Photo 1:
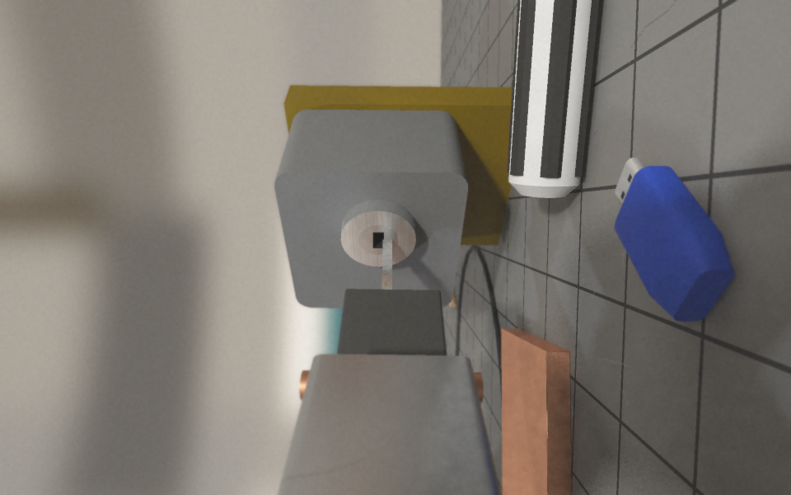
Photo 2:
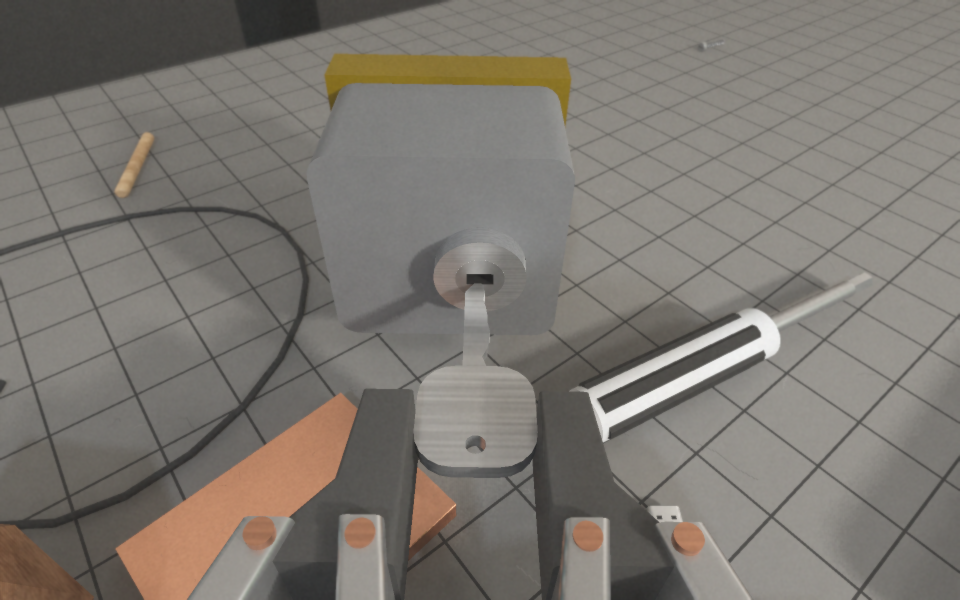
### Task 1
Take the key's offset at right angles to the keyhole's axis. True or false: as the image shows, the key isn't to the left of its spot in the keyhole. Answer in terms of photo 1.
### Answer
True
